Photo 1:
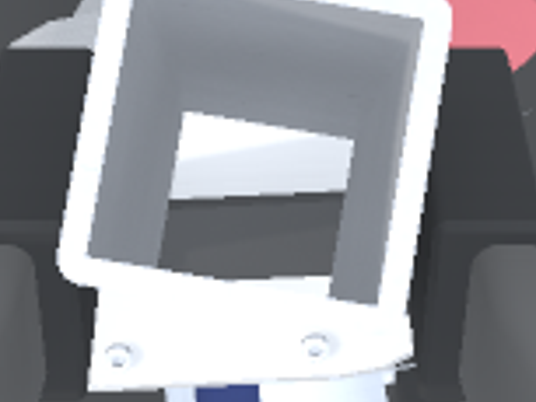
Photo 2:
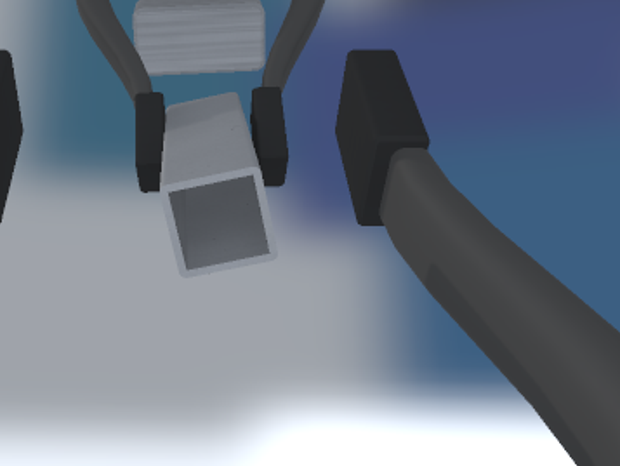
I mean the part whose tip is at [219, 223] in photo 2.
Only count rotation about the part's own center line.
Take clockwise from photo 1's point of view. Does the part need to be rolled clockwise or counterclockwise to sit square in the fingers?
counterclockwise

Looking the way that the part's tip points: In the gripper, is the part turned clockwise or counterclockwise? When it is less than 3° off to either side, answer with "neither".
clockwise

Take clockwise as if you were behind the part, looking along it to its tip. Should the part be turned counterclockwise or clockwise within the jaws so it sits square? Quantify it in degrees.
10° counterclockwise
